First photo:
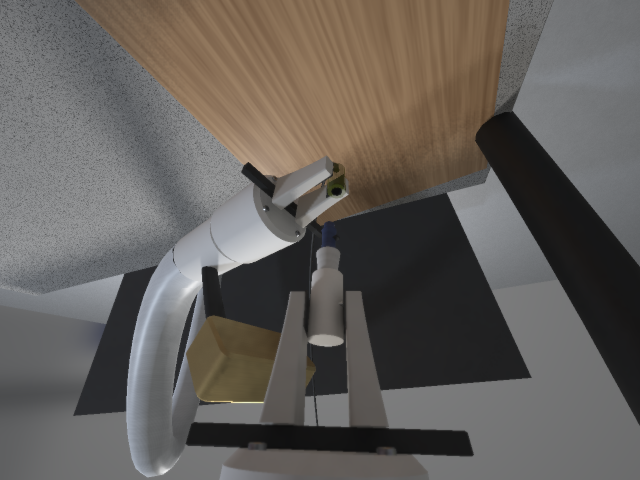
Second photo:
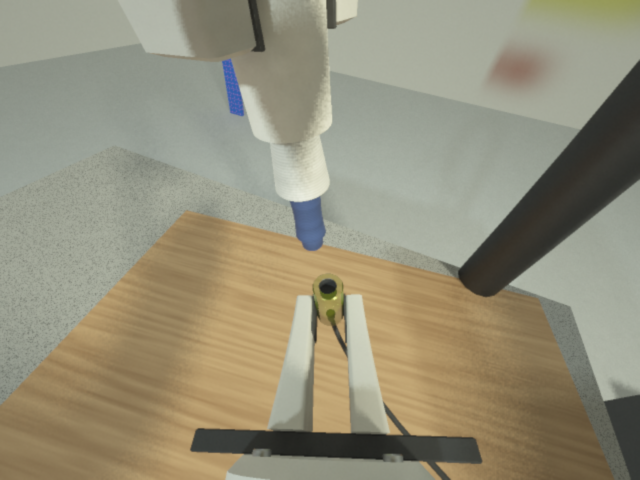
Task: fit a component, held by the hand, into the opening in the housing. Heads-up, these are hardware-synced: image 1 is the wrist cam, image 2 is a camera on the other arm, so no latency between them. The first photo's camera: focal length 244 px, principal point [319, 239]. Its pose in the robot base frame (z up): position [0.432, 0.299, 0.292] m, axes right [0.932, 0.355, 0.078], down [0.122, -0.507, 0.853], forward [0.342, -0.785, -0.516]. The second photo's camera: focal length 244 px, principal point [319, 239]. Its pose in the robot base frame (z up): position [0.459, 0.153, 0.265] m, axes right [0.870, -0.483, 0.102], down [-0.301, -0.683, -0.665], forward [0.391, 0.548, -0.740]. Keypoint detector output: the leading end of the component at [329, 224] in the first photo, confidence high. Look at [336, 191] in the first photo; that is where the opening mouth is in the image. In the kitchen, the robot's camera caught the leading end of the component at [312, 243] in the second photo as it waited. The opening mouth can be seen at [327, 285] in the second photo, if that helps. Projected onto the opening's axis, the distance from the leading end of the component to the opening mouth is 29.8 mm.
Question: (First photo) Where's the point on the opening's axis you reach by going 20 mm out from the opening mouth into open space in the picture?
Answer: [336, 212]
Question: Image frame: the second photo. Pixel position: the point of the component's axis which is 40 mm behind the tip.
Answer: [287, 93]
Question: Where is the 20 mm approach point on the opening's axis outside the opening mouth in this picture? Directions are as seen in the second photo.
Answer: [324, 254]
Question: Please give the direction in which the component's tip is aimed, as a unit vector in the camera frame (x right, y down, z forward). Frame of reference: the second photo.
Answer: [0.09, 0.66, 0.74]
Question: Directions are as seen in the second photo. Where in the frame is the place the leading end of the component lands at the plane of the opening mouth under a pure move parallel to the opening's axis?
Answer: [320, 294]
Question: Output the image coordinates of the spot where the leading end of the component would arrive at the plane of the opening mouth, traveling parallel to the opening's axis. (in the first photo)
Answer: [329, 191]
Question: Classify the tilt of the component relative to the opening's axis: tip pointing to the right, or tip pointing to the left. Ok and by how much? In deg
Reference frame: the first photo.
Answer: right, 1°
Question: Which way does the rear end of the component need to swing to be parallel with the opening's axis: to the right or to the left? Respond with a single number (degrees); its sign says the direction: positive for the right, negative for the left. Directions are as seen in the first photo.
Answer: 1
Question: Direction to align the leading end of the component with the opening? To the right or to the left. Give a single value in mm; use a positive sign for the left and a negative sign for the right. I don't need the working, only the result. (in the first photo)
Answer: -4.6
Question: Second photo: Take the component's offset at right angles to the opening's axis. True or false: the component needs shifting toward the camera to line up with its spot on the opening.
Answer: False
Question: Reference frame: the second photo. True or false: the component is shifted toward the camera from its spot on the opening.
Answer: True
